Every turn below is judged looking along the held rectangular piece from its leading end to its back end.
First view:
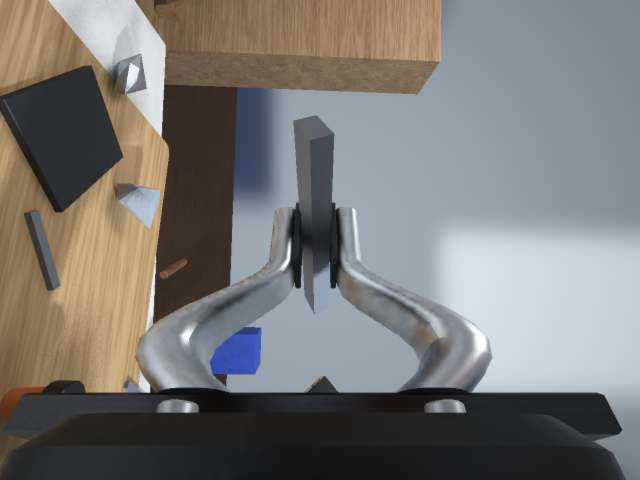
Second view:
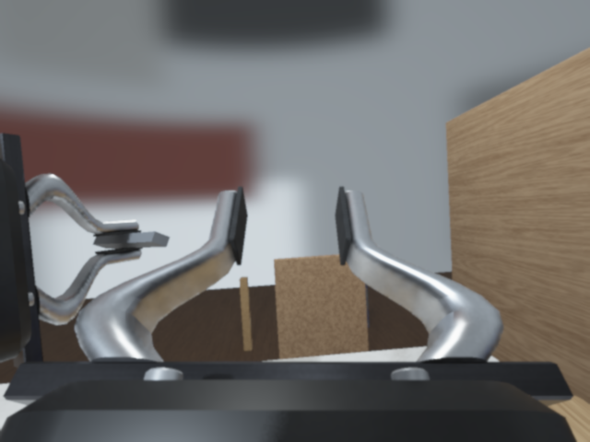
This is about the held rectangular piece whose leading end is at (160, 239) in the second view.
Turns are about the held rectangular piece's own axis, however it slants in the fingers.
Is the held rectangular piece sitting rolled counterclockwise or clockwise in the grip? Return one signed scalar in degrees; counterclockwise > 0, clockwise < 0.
-25.5
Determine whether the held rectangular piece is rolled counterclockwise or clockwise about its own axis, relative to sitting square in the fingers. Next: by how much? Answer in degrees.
25.5° clockwise
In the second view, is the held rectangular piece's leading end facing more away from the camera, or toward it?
Toward
